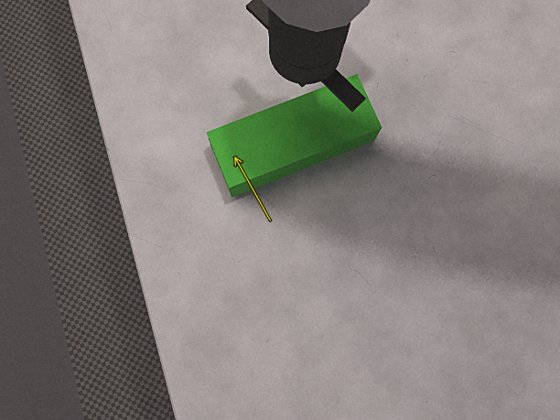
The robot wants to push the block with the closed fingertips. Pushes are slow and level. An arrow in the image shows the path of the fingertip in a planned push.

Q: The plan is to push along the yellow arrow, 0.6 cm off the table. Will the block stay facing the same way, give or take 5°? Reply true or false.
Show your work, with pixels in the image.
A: The push goes from [270, 220] to [235, 157].
In the image, it goes mostly up.
The center of mass is at [293, 136]. Projected to the push's height, it's at [292, 141].
The push's line passes left of the center of mass.
Pushing up, left of the center of mass, turns it clockwise.
Answer: false
